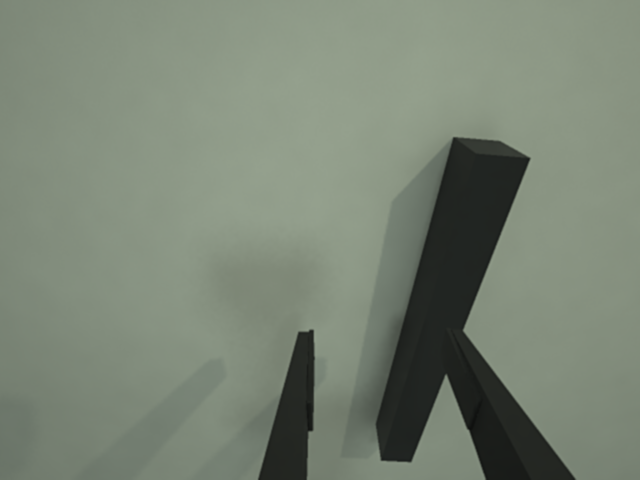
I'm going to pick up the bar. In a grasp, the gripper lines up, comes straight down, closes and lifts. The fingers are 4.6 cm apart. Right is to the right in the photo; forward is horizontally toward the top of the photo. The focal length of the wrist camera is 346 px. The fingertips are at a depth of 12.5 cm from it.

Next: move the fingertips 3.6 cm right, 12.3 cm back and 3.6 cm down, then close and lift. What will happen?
It's held firmly, and lifts cleanly.

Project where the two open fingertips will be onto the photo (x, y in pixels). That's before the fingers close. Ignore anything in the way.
(374, 440) and (447, 440)

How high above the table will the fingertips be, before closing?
0.9 cm
